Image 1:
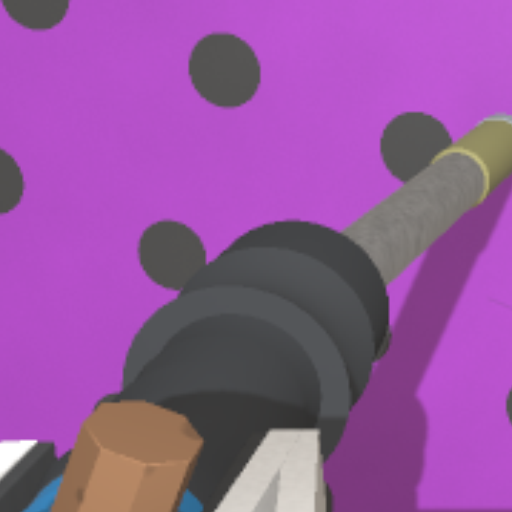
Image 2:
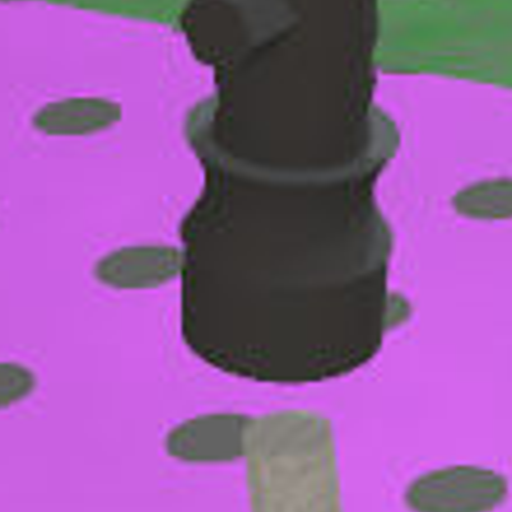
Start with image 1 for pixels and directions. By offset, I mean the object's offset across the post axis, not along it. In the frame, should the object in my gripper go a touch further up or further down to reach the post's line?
down
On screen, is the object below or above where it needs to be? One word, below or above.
above
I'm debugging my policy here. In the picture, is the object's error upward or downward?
Upward
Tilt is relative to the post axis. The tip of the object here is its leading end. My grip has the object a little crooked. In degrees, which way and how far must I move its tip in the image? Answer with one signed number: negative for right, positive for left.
-9°
